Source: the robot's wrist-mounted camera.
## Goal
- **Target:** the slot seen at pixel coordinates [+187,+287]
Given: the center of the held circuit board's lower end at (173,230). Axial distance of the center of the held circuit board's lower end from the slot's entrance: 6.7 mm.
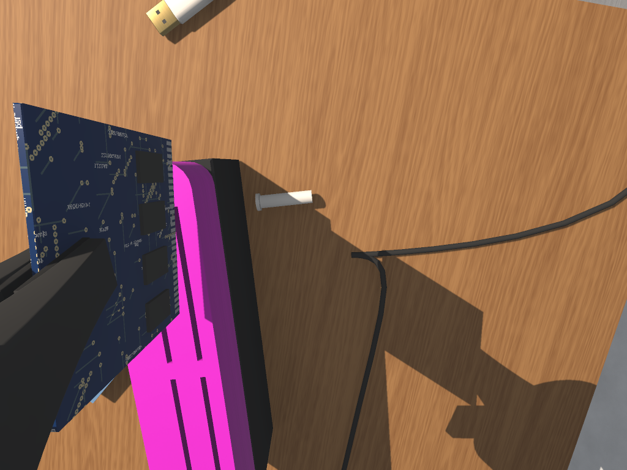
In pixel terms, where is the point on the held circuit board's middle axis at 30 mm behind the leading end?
(126,247)
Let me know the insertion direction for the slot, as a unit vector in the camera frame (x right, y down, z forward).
[0.00, -0.19, 0.98]
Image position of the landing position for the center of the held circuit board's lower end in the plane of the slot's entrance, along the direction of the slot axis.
(180,226)
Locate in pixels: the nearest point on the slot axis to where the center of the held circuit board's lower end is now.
(181,293)
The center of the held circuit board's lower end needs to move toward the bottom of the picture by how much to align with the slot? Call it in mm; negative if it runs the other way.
23
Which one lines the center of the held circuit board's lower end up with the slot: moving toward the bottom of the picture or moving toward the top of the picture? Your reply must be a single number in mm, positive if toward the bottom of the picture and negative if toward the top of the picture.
23
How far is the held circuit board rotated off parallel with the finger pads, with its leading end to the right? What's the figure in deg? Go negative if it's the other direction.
1
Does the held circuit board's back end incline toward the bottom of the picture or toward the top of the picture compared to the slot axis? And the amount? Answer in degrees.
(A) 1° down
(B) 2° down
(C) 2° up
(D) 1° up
C
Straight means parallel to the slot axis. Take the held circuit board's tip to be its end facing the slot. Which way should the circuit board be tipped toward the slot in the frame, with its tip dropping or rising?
rising
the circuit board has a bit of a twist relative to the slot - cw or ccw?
cw
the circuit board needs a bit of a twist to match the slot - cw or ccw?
ccw
